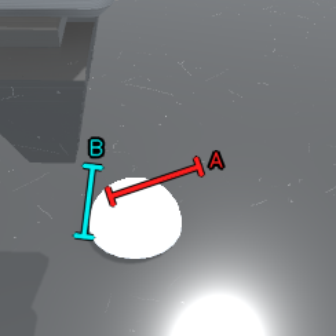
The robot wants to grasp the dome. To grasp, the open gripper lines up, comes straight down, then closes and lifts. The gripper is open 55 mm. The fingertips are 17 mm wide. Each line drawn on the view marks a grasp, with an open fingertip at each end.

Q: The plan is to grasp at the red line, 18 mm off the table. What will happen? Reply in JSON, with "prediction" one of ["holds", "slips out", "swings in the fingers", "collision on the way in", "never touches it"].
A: {"prediction": "collision on the way in"}
